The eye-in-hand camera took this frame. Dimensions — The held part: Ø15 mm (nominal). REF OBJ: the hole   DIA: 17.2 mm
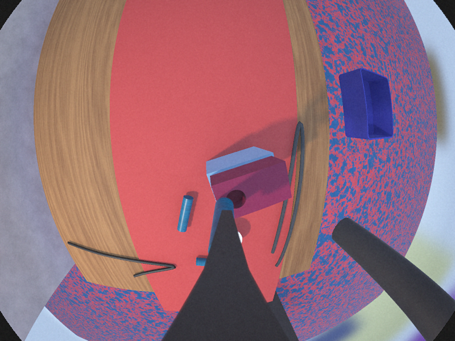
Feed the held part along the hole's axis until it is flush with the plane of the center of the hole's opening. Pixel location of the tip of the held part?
(223, 204)

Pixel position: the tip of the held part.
(224, 205)

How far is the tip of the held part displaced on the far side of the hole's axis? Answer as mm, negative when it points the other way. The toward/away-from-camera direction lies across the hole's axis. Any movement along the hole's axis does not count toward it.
0.3

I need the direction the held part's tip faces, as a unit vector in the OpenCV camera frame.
[0.00, -0.23, 0.97]

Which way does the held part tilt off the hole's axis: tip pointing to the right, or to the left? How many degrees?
Hard to tell from this view: somewhere between 3 degrees right and 31 degrees right. A closer look or another angle would help.

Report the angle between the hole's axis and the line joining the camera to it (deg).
25

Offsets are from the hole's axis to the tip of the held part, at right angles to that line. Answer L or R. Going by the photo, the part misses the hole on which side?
L

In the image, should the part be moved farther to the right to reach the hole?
Yes
